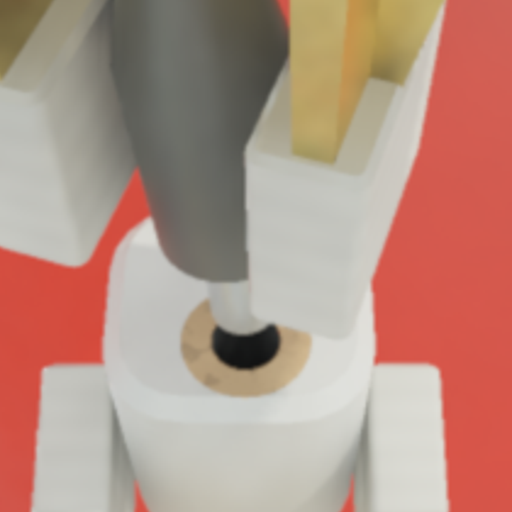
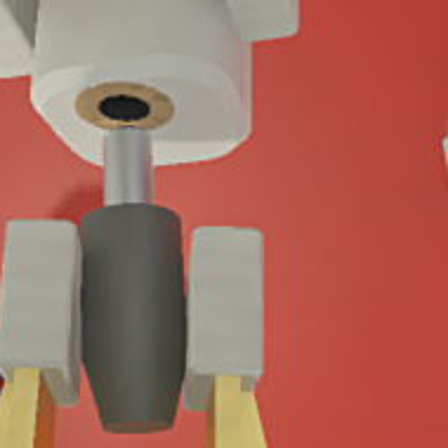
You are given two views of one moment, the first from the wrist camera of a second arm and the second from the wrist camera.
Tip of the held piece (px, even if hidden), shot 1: (245, 312)
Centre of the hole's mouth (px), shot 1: (245, 340)
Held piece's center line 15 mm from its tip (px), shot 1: (224, 184)
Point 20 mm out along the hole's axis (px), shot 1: (239, 174)
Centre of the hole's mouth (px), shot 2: (124, 108)
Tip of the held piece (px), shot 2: (127, 133)
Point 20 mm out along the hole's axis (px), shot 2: (115, 277)
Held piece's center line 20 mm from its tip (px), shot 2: (133, 303)
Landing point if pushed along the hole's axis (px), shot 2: (128, 113)
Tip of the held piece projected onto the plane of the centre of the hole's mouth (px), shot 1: (246, 328)
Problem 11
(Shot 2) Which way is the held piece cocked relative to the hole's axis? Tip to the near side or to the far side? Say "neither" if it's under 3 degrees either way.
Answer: neither
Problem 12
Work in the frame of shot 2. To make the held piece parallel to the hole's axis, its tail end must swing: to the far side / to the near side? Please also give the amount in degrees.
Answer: 1 degree to the far side
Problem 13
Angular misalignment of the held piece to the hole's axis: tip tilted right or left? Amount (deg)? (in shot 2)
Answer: 5 degrees left
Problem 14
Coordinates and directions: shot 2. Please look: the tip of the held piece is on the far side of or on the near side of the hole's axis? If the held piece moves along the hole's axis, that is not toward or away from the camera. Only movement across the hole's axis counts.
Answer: Far side
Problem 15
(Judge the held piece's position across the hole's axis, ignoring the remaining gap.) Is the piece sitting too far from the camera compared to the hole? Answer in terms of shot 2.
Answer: Yes
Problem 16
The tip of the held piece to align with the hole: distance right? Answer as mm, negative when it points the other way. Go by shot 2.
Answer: -0.4
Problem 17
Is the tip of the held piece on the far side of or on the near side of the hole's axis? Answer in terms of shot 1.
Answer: Far side
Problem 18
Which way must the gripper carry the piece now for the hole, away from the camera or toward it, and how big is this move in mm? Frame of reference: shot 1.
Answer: Toward the camera, 1.2 mm.
